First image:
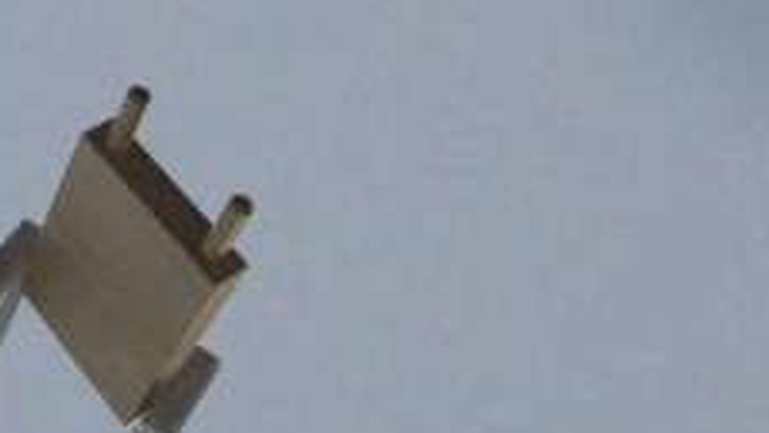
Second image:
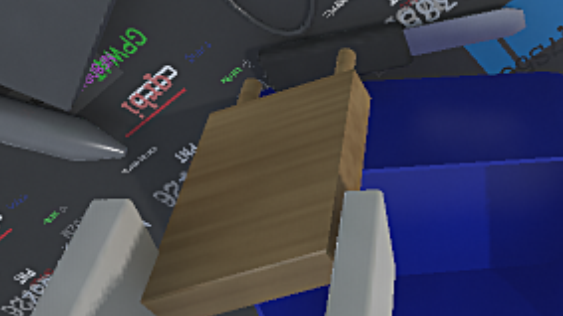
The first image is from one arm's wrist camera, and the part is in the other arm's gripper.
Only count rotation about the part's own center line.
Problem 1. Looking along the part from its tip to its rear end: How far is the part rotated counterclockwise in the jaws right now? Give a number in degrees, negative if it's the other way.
-18
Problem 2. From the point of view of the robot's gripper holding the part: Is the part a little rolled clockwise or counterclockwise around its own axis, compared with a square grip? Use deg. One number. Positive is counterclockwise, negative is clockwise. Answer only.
18
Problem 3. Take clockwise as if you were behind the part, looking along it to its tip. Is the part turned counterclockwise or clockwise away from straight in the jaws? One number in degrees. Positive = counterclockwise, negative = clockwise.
18
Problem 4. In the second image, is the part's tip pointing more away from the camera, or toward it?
Away
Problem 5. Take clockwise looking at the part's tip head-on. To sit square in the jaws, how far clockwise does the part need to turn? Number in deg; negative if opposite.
-18
